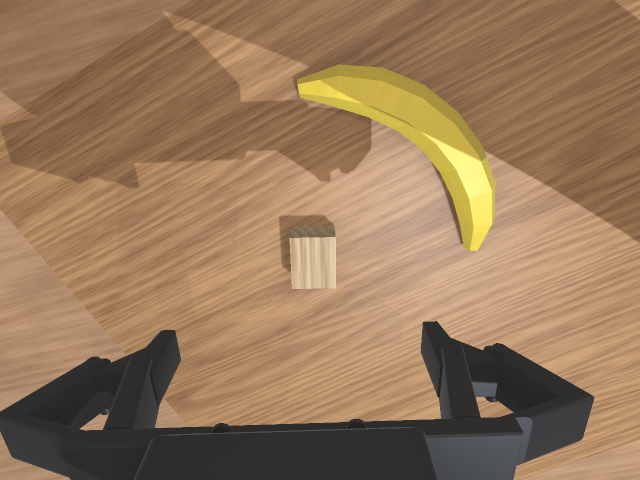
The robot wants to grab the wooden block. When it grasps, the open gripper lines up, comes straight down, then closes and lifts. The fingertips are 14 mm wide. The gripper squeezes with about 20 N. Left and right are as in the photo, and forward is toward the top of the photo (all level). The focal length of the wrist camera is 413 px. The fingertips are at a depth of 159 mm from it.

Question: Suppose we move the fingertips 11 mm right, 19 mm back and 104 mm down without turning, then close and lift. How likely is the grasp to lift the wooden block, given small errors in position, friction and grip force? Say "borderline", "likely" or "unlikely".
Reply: likely

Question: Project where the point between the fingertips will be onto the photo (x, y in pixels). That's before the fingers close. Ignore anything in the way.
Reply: (322, 265)

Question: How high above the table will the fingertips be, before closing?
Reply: 6 mm
